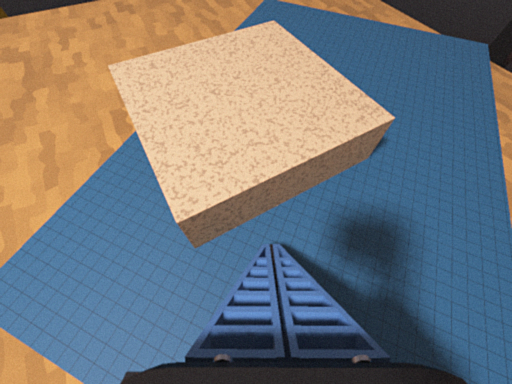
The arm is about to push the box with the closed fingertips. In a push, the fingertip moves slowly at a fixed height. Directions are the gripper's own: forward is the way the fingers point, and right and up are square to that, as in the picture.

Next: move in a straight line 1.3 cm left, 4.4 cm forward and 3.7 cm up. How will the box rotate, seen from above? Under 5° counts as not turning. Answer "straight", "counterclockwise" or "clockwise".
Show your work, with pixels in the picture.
The push goes from [270, 252] to [249, 169].
In the picture, it goes mostly up.
The center of mass is at [241, 113]. Projected to the push's height, it's at [242, 122].
The push's line passes through the center of mass.
Pushing up, through the center of mass, slides it with almost no turn.
Answer: straight
